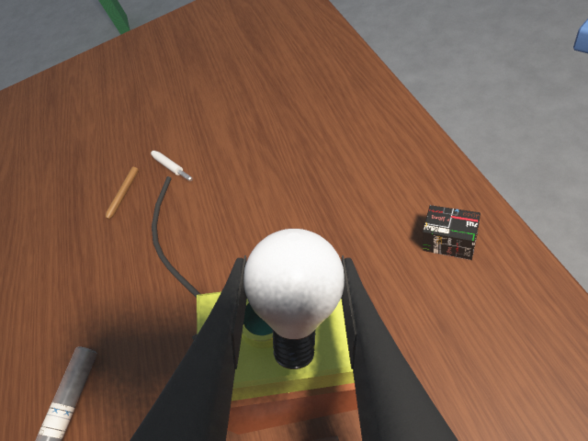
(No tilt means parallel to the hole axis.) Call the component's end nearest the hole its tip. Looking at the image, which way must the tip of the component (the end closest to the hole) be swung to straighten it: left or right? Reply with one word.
right
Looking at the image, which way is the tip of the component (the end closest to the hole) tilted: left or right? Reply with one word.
left
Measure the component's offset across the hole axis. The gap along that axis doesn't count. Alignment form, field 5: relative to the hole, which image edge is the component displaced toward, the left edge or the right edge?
Right edge
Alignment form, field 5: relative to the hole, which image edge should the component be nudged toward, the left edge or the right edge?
Left edge
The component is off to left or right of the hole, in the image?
Right
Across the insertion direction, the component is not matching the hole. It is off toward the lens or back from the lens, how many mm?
Toward the lens, 19.9 mm.
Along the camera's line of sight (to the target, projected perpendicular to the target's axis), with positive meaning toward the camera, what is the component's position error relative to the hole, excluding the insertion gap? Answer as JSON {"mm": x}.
{"mm": 19.9}
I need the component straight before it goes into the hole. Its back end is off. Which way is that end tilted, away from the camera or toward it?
Away from the camera.
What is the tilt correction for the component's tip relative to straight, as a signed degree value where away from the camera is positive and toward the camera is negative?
+23°
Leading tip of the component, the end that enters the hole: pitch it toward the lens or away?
Away
